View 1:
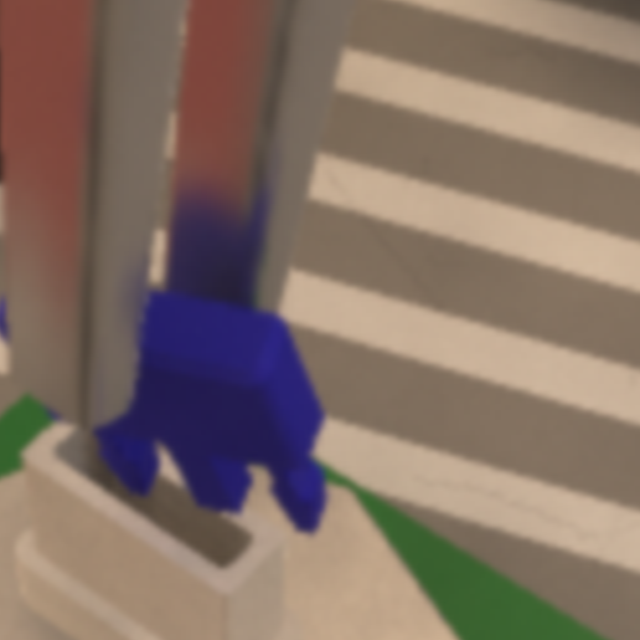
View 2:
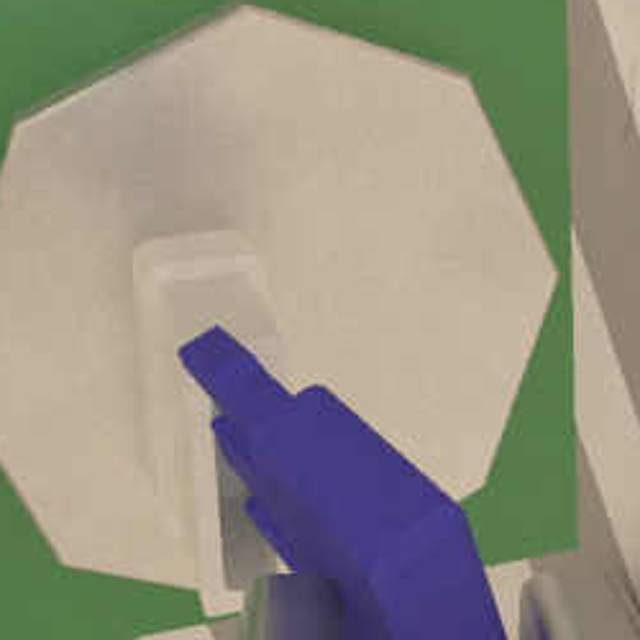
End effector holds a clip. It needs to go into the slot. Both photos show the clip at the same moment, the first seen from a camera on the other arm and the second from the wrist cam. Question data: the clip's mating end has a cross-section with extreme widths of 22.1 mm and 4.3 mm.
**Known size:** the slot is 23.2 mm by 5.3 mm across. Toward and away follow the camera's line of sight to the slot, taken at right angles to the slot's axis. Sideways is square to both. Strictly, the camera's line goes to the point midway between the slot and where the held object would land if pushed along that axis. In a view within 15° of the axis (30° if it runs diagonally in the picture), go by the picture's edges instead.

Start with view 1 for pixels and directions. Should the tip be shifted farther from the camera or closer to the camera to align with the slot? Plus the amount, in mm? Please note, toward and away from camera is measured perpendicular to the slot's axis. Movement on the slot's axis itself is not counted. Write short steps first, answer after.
View 1: tip at (227, 494), slot at (151, 494)
View 2: tip at (234, 424), slot at (244, 477)
Let g be the gap along the axis, d the offset away from view 1's camera, and s the offset to the right in view 1
s ≈ 7.5 mm
In view 1 it looks -0.4 mm out along the axis: 0.59 g + 0.81 d - 0.02 s = -0.4
In view 2 it looks 0.9 mm across the axis (right is positive): -0.9 d - 0.44 s = 0.9
Solving: g = 6.0 mm, d = -4.7 mm
So: 4.7 mm farther
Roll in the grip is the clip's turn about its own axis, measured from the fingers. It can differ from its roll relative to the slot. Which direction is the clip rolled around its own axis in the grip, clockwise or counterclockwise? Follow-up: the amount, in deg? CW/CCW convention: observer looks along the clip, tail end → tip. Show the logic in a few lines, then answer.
Across its tip, its midline runs from (135, 473) to (322, 515)
Square in the fingers, that would run from (153, 444) to (304, 546)
So it's rolled about 21° counterclockwise
So: 21° counterclockwise
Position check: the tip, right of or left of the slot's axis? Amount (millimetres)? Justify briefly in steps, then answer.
Tip at (227, 494), slot at (151, 494)
Gap along the axis ≈ 5.9 mm
Pushed straight in, it lands at (227, 529)
Its miss has a component of 74.9 px right
Scale that way ≈ 10.03 px/mm
Offset = 74.9 / 10.03 = 7.5 mm
So: 7.5 mm right
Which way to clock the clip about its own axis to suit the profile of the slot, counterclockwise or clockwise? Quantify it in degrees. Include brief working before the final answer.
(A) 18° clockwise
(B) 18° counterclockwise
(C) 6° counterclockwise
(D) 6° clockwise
Across its tip, its midline runs from (135, 473) to (322, 515)
Matched to the slot, that would run from (150, 447) to (307, 543)
So it's rolled about 18° counterclockwise
So: A
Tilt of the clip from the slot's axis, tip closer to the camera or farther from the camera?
farther
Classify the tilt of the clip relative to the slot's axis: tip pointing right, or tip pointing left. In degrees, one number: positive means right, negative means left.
13
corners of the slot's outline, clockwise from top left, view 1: (48, 452), (83, 421), (258, 537), (223, 571)
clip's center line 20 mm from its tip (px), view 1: (175, 396)
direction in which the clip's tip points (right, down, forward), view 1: [0.21, 0.58, 0.79]
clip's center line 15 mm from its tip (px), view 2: (321, 519)
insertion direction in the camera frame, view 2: [-0.21, -0.14, 0.97]
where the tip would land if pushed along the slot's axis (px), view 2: (222, 395)
